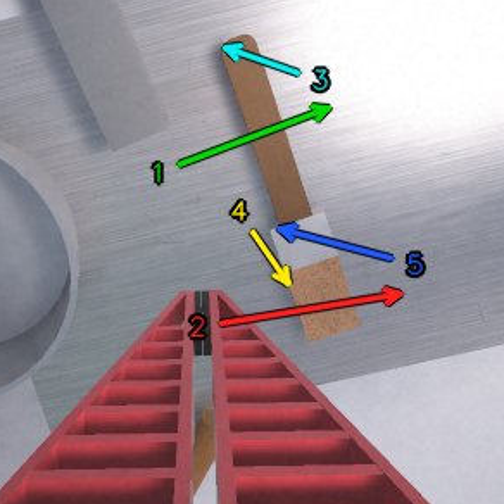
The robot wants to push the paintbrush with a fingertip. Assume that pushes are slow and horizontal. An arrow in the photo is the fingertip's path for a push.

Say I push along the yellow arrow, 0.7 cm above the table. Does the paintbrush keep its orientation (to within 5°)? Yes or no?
Yes
